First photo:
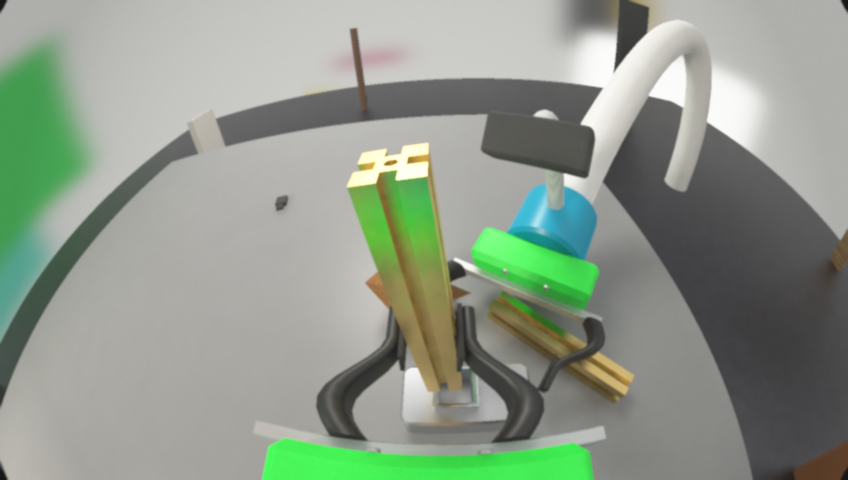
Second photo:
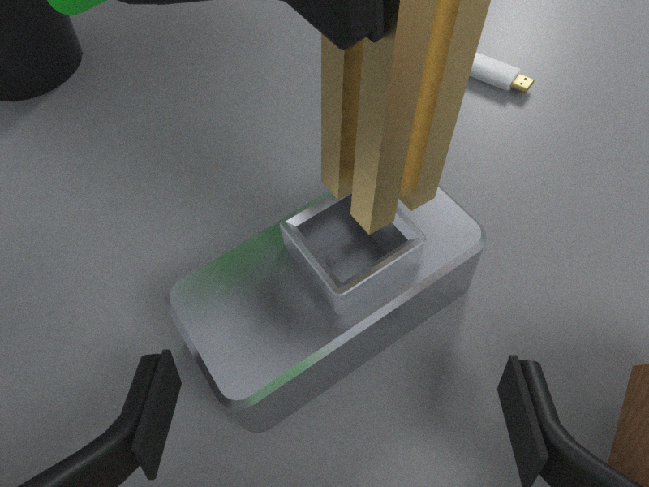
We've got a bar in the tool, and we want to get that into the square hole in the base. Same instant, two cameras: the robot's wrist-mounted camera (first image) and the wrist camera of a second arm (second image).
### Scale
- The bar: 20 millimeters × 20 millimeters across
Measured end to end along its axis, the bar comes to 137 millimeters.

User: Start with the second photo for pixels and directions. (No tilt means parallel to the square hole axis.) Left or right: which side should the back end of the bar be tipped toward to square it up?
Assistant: Left

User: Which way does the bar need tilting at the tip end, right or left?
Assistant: Right

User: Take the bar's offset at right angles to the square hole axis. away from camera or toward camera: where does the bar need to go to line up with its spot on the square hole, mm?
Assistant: toward camera, 2.6 mm

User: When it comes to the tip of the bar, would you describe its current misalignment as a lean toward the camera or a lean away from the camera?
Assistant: Toward

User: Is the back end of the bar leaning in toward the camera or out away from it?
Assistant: away

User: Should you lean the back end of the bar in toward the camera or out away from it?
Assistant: toward

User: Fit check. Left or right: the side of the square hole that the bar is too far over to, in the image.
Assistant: Right
